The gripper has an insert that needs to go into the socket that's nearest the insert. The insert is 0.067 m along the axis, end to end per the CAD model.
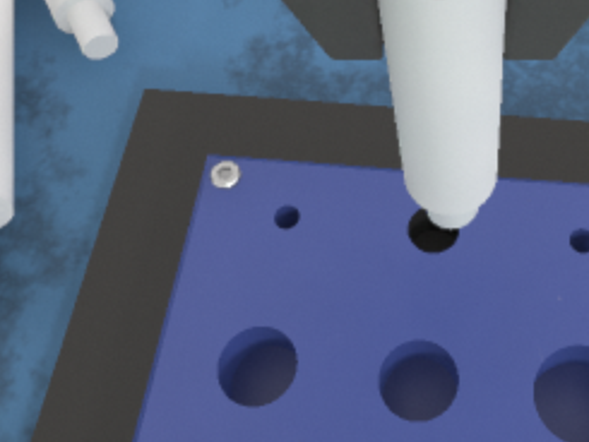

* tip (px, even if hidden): (451, 205)
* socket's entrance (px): (433, 228)
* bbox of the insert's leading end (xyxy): [427, 183, 476, 228]
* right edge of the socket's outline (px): (459, 228)
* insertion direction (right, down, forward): [0.00, 0.54, 0.84]
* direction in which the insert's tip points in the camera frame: [0.03, 0.53, 0.85]
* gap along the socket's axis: 21.1 mm
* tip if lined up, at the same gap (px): (432, 180)
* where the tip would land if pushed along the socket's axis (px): (451, 251)

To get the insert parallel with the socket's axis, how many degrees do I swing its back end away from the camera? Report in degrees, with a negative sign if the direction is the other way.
0

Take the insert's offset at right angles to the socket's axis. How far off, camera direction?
4.8 mm too close to the camera.
